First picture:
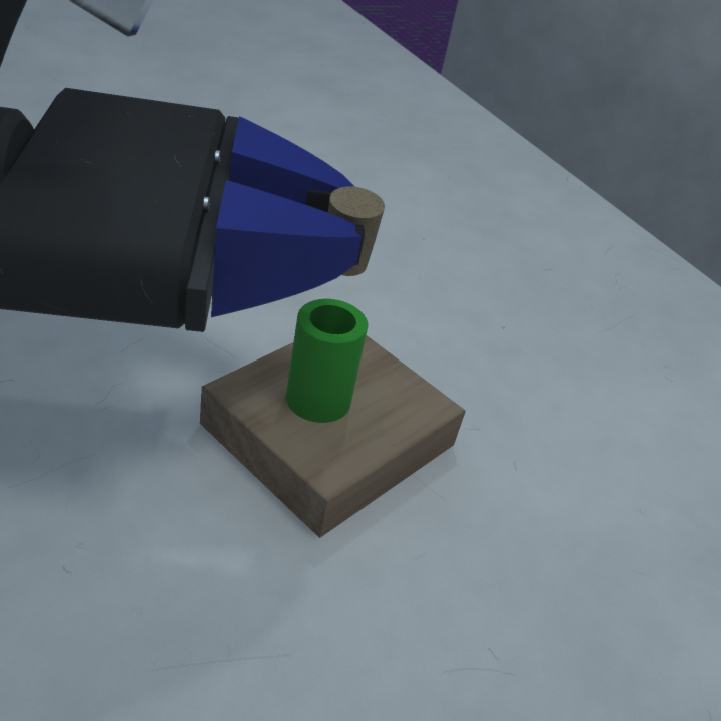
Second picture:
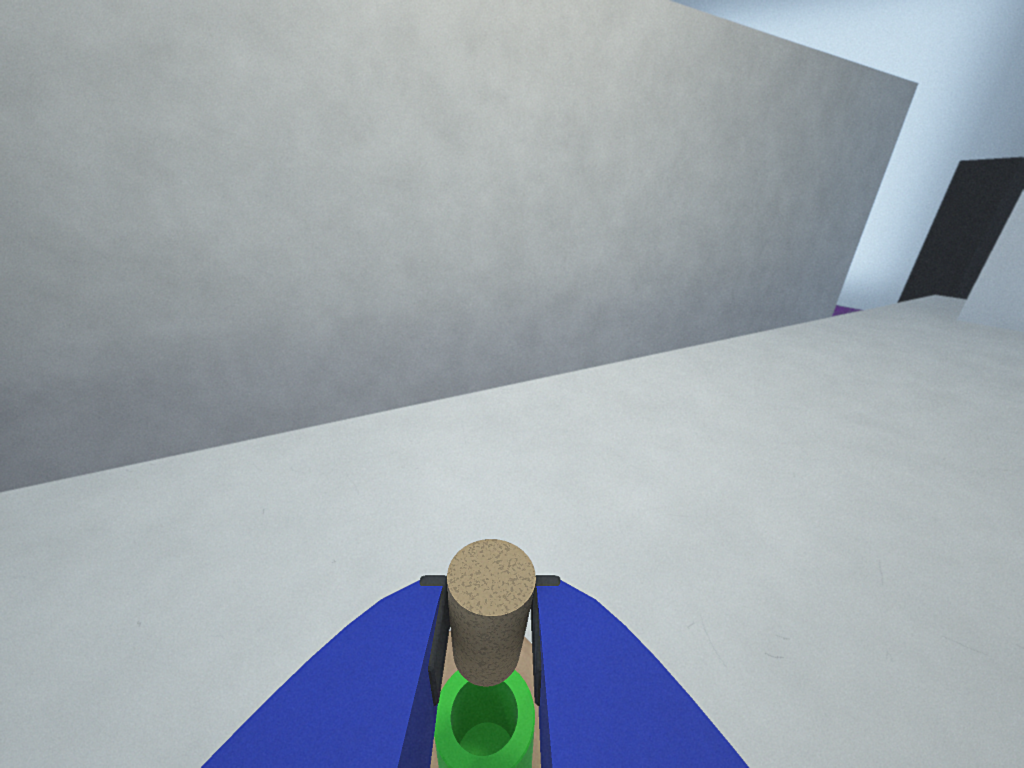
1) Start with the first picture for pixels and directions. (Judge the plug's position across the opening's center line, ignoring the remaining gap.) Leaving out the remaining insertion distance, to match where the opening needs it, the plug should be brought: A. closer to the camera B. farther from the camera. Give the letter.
B
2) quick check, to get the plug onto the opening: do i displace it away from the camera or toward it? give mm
away from the camera, 1.0 mm
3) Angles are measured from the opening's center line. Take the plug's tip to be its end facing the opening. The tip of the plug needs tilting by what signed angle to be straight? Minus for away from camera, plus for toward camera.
+3°
